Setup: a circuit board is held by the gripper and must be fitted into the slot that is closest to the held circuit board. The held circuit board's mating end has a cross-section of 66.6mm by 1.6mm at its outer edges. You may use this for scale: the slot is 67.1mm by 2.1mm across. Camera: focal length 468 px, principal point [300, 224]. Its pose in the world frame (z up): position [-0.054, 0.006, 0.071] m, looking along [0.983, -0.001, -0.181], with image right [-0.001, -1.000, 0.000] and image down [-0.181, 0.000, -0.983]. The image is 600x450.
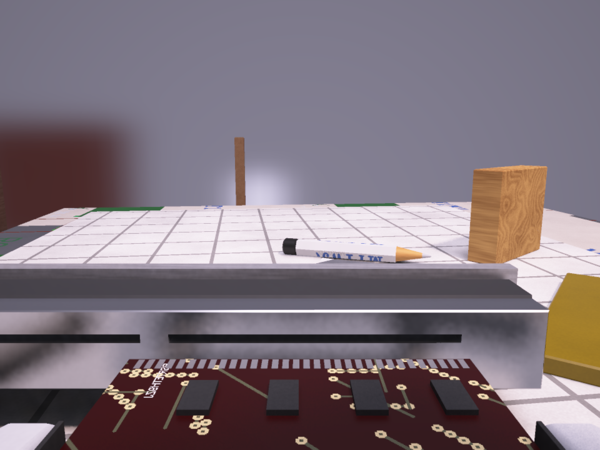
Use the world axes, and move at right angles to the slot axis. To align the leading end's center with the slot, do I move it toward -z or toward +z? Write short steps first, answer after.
Move to the right ≈ 3.4 mm, along [0.00, -1.00, 0.04]
Move further from the camera ≈ 2.0 mm, along [0.00, -0.04, -1.00]
z: 3.4 × 0.04 + 2.0 × -1.0 = -1.9 mm
Answer: -z
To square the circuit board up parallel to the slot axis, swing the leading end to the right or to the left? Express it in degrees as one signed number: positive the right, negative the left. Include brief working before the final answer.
Leading end at [299, 362]
20 mm back along its center line: [299, 423]
If it were straight, that would be at [299, 423]
The difference has a component of 0.1 px to the right
At about 6.49 px/mm, that's 0.1 / 6.49 = 0.0 mm
Its tail end leans asin(0.0 / 20) = 0° that way
Answer: 0
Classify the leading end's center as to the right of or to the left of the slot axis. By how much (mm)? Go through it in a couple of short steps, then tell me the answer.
Leading end at [299, 362], slot at [314, 338]
Gap along the axis ≈ 15.2 mm
Pushed straight in, it lands at [299, 331]
Its miss has a component of 14.9 px to the left
Scale that way ≈ 4.38 px/mm
Offset = 14.9 / 4.38 = 3.4 mm
Answer: left, 3.4 mm
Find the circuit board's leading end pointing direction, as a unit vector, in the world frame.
[1.00, 0.00, 0.00]
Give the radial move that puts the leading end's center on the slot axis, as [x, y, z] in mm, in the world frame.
[0.0, -3.5, -1.9]
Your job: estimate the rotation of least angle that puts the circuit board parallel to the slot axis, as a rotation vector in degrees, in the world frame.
[0, 0, 0]
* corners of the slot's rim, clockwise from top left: [171, 334], [458, 334], [457, 342], [171, 343]
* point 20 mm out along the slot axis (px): [318, 383]
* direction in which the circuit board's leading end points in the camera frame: [0.00, -0.18, 0.98]
